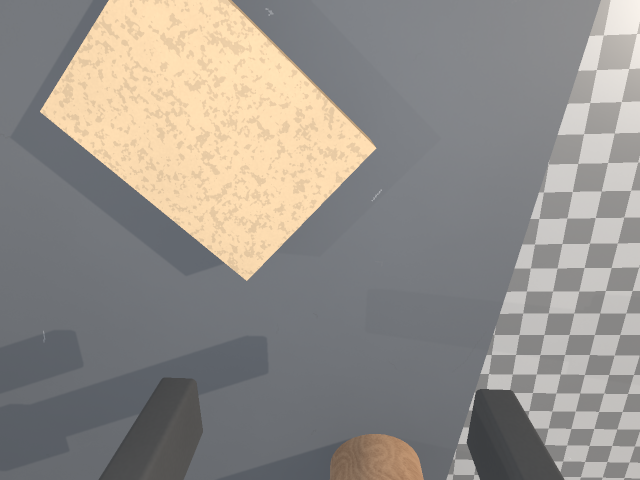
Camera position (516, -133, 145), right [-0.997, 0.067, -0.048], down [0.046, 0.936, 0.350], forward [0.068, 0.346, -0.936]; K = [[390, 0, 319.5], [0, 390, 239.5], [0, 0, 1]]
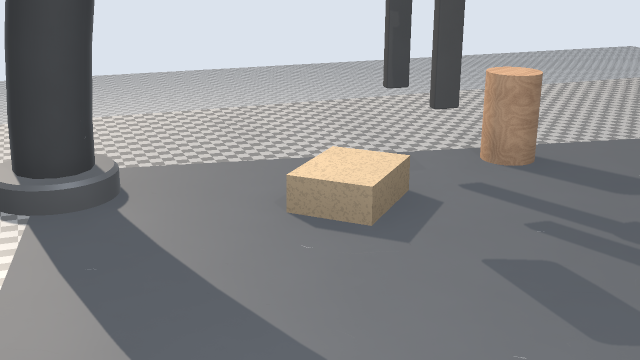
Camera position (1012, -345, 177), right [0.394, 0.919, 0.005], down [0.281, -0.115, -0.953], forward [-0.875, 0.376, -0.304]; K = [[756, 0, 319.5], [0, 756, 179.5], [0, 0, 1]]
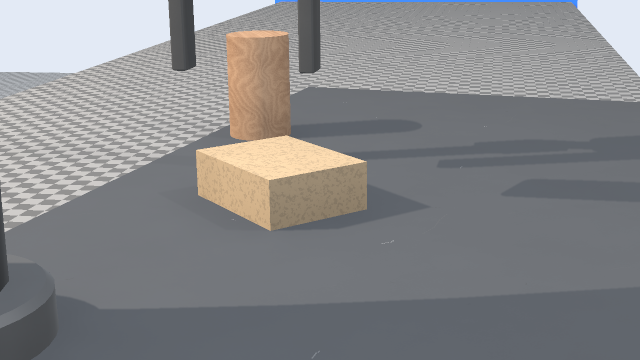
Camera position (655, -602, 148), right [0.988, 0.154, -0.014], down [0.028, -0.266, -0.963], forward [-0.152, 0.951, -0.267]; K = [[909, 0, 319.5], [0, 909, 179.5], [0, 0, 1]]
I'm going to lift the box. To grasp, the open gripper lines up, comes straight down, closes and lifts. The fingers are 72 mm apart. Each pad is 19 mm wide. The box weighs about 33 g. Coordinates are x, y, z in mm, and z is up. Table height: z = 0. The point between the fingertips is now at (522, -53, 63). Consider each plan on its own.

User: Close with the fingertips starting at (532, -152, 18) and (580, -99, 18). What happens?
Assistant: It's held firmly, and lifts cleanly.

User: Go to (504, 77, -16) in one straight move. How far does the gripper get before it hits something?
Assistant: About 123 mm

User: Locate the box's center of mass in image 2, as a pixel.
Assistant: (350, 182)

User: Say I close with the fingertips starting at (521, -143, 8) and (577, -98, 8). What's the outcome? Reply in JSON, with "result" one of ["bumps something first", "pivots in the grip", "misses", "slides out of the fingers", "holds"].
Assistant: {"result": "holds"}

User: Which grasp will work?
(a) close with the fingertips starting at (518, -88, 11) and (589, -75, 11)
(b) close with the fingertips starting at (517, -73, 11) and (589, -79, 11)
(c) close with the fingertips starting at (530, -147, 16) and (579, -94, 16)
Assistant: (c)

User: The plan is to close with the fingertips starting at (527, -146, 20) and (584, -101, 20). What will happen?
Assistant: It's held firmly, and lifts cleanly.

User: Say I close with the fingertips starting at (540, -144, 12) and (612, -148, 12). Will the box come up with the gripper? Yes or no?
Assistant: No

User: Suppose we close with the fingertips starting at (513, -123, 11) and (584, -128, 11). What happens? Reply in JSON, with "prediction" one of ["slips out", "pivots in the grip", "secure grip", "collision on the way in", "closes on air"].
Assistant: {"prediction": "collision on the way in"}

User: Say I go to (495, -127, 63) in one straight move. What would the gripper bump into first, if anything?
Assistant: Nothing

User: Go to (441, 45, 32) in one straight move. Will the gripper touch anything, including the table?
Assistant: Yes

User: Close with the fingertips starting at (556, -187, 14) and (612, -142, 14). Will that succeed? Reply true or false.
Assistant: false

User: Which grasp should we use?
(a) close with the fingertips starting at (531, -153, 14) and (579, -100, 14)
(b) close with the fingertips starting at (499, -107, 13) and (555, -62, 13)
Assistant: (a)
